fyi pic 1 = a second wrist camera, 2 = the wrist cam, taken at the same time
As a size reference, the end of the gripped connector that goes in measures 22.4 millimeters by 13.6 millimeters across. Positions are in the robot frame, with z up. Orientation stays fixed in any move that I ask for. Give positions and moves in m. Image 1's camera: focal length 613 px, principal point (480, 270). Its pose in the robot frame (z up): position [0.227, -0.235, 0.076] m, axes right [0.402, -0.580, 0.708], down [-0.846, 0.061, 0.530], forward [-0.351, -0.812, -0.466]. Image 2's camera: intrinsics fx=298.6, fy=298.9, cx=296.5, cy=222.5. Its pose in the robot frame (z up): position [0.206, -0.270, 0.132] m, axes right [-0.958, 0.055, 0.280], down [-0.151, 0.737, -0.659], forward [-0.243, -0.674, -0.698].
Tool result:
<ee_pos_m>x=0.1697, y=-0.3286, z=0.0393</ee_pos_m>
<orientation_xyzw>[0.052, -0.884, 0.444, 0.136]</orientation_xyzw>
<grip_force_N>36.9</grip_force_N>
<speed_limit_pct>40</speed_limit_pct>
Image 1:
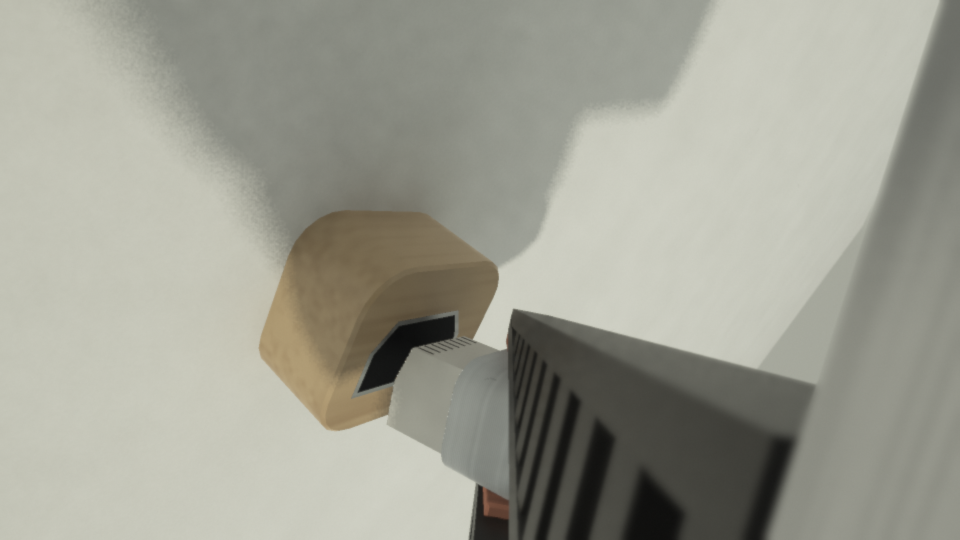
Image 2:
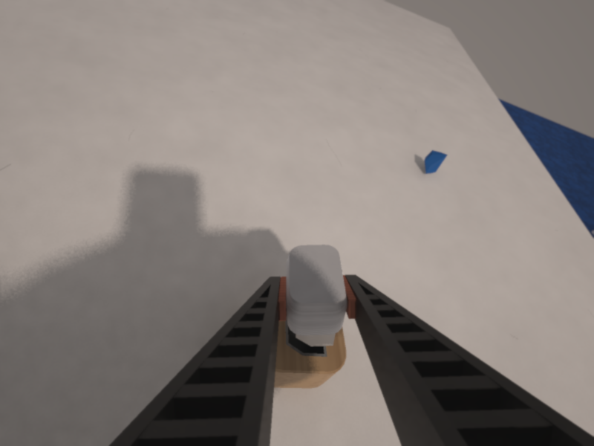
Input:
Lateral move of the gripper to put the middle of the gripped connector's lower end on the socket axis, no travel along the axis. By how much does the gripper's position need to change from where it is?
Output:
x=0.0015, y=0.0000, z=0.0000
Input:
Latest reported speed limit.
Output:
40%
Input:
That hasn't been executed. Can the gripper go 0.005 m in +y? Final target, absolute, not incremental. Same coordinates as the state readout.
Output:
x=0.1697, y=-0.3236, z=0.0393
